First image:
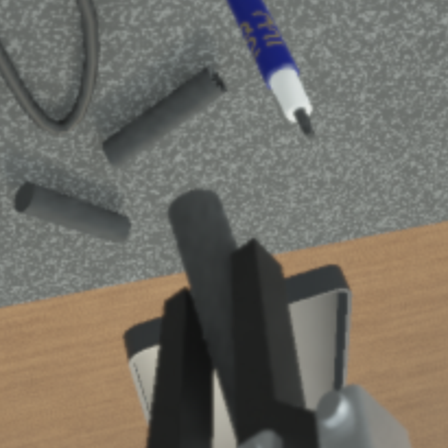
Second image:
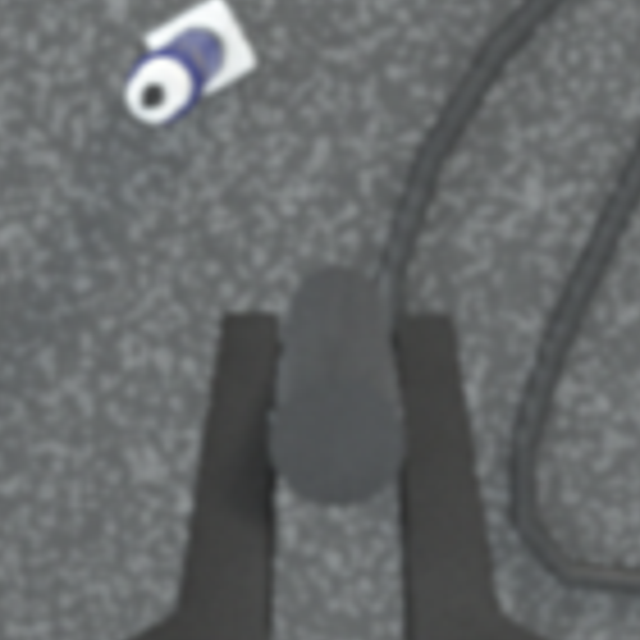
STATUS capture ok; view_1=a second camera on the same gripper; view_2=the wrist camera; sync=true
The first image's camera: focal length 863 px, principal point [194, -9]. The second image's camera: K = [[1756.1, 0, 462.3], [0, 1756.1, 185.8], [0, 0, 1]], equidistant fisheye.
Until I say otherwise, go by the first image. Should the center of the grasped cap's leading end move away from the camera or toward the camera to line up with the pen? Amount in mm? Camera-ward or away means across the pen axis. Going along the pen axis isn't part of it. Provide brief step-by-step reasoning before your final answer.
Leading end at [193, 205], pen at [310, 135]
Gap along the axis ≈ 14.1 mm
Pushed straight on, it lands at [177, 156]
Its miss has a component of 31.8 px toward the camera
Scale that way ≈ 2.52 px/mm
Offset = 31.8 / 2.52 = 12.6 mm
Answer: away, 12.6 mm
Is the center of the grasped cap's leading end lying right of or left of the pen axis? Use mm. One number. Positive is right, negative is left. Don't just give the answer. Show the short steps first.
Leading end at [193, 205], pen at [310, 135]
Gap along the axis ≈ 14.1 mm
Pushed straight on, it lands at [177, 156]
Its miss has a component of 131.3 px left
Scale that way ≈ 4.19 px/mm
Offset = 131.3 / 4.19 = 31.3 mm
Answer: -31.3
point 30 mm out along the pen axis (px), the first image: [361, 238]
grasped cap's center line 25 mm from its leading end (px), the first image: [227, 306]
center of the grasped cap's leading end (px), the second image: [337, 315]
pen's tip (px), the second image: [146, 101]
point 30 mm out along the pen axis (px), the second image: [116, 130]
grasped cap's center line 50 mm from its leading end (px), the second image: [337, 437]
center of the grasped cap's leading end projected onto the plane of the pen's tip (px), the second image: [337, 290]
